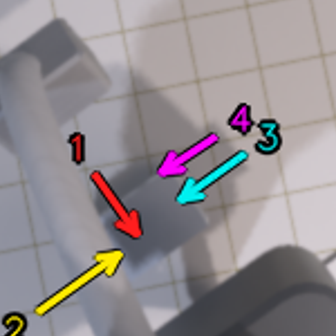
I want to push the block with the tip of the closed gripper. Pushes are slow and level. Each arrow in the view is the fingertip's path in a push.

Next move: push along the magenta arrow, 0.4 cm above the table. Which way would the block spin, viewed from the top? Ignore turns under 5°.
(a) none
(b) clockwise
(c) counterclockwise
c
